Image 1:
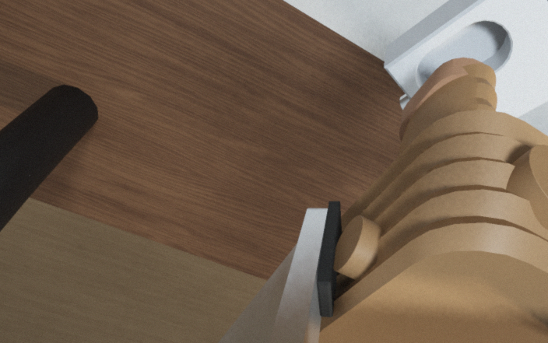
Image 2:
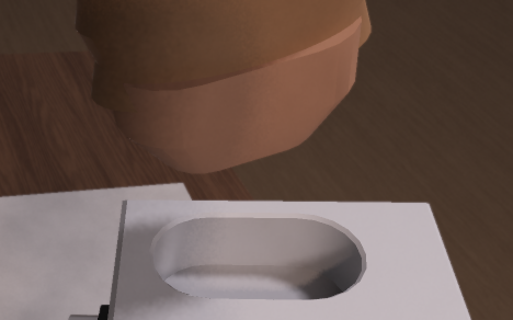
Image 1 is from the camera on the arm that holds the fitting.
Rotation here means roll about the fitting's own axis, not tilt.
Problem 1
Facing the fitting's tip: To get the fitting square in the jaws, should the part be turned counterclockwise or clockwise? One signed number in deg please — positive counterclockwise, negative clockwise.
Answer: -31

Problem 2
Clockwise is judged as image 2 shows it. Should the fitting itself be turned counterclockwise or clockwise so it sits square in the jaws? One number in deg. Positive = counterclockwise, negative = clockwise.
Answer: 31

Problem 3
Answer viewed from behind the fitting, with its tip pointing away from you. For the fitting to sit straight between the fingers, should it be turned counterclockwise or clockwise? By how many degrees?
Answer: 31 deg counterclockwise

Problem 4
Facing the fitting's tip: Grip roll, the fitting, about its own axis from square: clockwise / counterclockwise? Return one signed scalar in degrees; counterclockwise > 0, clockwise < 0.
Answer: 31
